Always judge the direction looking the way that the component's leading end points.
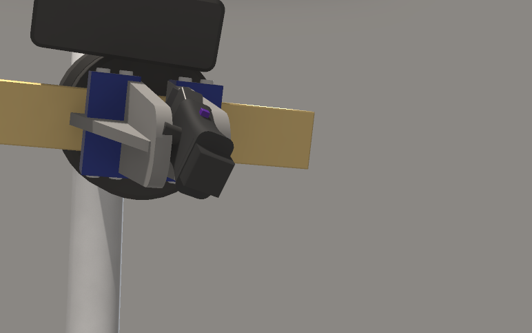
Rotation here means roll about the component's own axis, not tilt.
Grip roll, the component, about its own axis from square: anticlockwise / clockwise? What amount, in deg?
anticlockwise, 17°
